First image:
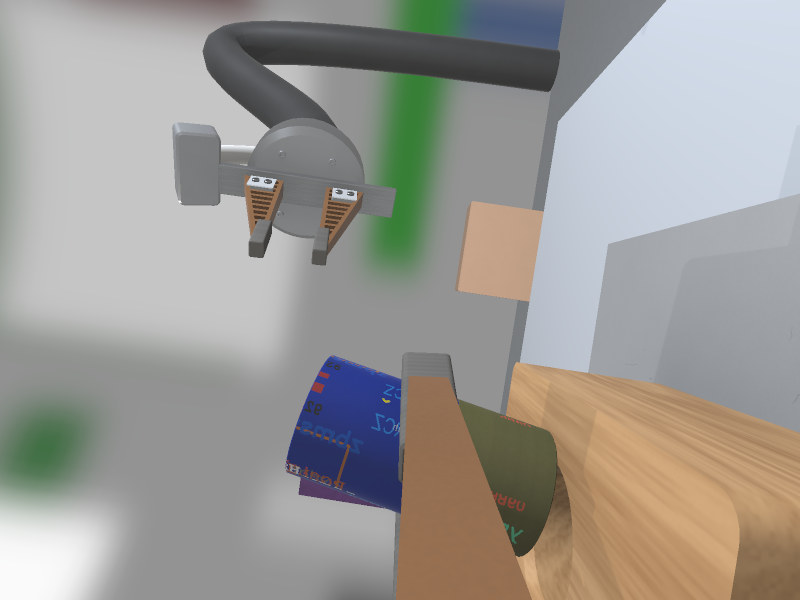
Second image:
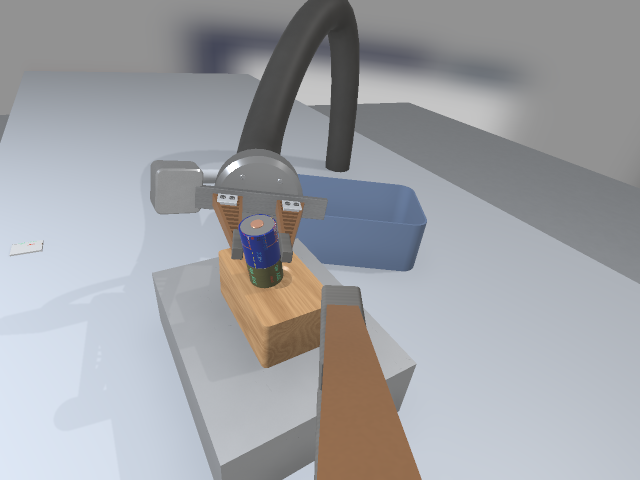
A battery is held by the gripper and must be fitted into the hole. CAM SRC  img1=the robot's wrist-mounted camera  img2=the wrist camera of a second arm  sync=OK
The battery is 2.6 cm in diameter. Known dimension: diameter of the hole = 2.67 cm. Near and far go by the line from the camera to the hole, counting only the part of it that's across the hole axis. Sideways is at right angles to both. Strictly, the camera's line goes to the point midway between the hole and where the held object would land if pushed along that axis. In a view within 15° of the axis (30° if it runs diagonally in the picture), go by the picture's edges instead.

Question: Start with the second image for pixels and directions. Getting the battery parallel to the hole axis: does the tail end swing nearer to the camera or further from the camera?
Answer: Further
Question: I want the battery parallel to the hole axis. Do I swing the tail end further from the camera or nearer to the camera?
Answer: Further
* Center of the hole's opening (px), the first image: [544, 534]
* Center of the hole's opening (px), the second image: [275, 276]
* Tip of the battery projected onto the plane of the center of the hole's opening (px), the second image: [266, 279]
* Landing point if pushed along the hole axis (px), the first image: [548, 493]
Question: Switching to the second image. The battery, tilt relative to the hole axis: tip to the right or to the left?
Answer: Right
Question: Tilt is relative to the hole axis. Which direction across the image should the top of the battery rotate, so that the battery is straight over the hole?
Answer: Right
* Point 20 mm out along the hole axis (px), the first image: [449, 519]
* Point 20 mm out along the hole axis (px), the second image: [276, 255]
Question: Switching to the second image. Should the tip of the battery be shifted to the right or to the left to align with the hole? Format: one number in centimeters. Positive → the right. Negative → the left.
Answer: 0.7
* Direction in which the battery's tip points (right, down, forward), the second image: [0.04, 0.77, 0.64]
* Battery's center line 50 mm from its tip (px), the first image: [310, 411]
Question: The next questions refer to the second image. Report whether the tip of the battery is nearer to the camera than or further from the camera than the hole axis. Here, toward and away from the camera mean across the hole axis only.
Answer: Nearer
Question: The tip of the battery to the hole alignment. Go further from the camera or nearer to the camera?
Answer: Further
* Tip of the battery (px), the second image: [266, 276]
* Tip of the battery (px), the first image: [531, 490]
